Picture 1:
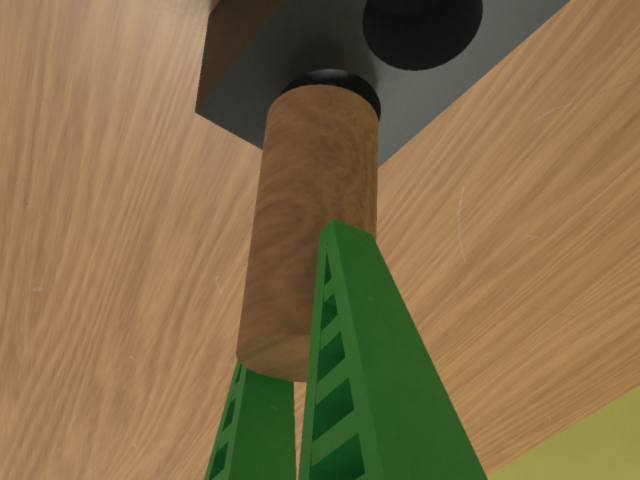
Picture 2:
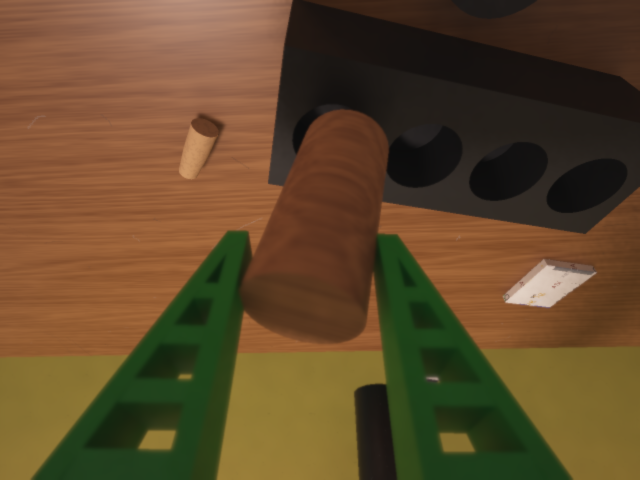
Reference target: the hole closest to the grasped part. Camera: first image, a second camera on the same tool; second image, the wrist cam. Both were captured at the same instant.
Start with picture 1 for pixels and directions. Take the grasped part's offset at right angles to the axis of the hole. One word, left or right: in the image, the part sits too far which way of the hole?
left

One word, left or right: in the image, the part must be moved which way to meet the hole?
right

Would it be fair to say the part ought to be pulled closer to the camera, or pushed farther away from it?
pushed

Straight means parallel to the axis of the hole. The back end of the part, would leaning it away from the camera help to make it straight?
No

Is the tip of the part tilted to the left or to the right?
The tip is tilted to the right.

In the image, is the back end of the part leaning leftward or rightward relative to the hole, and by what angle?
Leftward, 6°
